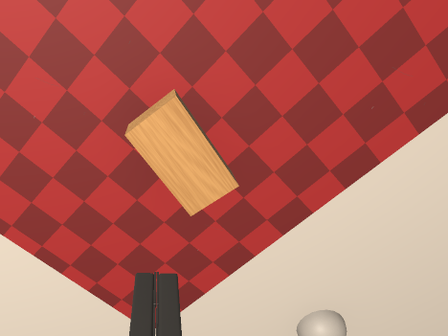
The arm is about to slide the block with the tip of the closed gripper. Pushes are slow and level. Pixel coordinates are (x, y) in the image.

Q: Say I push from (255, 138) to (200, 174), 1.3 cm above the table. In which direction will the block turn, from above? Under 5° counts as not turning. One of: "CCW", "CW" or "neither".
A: CW
